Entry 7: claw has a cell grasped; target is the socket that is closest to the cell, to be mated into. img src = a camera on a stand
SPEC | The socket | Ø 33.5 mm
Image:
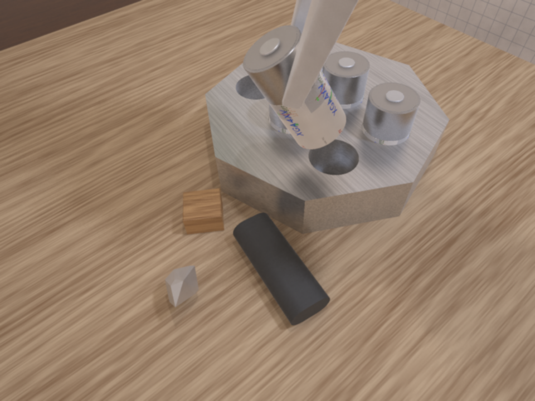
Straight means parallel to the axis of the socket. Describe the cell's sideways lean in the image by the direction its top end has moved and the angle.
Left, 28°
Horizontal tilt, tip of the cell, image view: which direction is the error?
Right
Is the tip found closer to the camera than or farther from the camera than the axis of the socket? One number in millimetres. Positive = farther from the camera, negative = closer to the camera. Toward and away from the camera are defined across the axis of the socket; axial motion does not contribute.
-5
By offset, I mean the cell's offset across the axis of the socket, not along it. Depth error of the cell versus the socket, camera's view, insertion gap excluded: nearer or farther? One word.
nearer
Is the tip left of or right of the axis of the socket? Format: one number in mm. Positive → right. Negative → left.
-10
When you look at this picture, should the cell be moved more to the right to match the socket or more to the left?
right
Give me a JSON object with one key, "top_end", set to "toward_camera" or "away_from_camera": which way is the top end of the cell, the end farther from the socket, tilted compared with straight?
{"top_end": "toward_camera"}
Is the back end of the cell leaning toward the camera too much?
Yes
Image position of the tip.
(320, 127)
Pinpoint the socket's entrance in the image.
(333, 156)
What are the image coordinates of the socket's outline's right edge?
(358, 159)
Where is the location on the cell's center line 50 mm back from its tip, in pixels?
(280, 64)
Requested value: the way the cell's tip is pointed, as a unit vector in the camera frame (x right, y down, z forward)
[0.50, 0.53, 0.68]
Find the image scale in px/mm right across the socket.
1.5
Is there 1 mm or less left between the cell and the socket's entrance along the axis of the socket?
no
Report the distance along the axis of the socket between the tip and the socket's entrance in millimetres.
28 mm
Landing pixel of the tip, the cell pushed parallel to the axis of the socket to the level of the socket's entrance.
(317, 160)
